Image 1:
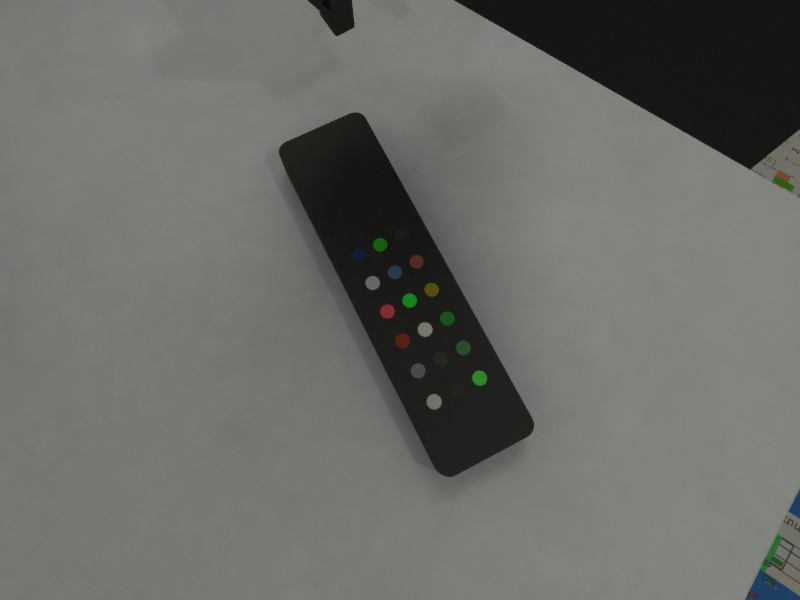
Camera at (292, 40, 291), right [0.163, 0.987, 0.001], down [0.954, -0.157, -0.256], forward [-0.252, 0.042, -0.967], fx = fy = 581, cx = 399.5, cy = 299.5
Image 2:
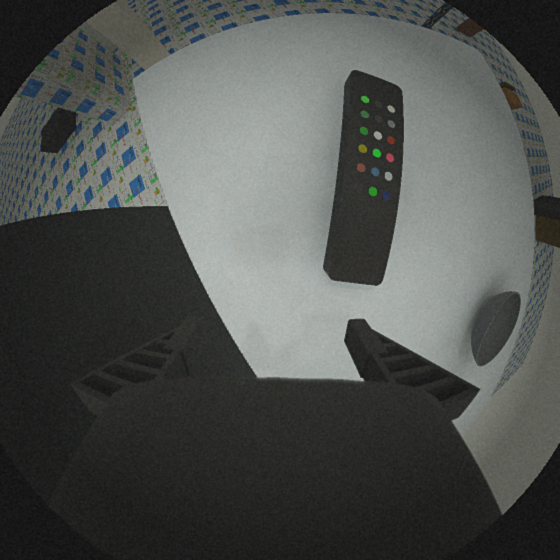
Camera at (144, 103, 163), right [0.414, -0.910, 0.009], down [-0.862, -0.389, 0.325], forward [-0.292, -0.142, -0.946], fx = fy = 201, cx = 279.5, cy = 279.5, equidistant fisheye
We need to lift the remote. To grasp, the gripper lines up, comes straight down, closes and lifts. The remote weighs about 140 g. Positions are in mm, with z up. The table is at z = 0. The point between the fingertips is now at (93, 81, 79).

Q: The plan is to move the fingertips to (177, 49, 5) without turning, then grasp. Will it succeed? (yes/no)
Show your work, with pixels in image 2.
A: Open fingertips: (313, 203) and (393, 212)
Their height above the table: 5 mm
Way in: clear.
The fingers overlap it by 14 mm from their tips.
Width at the pads: 51 mm
Once gripped, the pads press on it about 10° from head-on.
Weight: about 140 g
Center of mass: (370, 169), 33 mm horizontally from the middle of where it's gripped
The pads can hold that.
Answer: yes

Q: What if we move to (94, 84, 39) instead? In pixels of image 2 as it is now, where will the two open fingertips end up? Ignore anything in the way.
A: (220, 294) and (325, 296)

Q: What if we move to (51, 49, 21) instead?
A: (248, 342) and (330, 343)

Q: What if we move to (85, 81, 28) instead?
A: (224, 300) and (320, 302)

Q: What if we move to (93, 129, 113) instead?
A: (89, 320) and (247, 340)

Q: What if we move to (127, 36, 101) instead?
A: (325, 334) and (454, 322)

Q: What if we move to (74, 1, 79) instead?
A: (321, 392) and (411, 378)

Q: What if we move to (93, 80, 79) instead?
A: (208, 329) and (347, 331)
